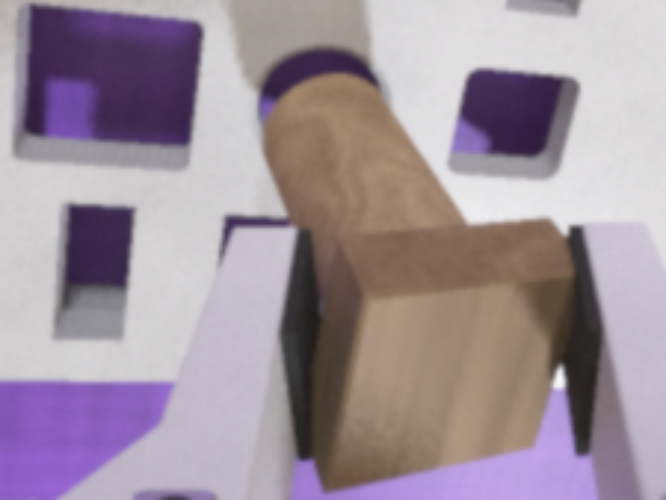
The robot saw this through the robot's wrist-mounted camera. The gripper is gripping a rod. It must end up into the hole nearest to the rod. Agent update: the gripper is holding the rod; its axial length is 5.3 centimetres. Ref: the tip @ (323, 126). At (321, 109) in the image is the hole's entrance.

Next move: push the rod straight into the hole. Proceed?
Not yet. Swing the rod's rear end 12 degrees left and 5 degrees toward the camera, pivoting on its tip. Then guide it straight in.
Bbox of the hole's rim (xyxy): [256, 51, 384, 164]
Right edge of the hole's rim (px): (384, 100)
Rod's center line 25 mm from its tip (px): (374, 222)
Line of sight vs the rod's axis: 36 degrees
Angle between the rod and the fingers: 22 degrees
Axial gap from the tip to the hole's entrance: 5.5 mm
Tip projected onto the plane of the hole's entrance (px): (321, 109)
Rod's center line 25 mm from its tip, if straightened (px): (335, 219)
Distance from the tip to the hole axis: 0.0 mm
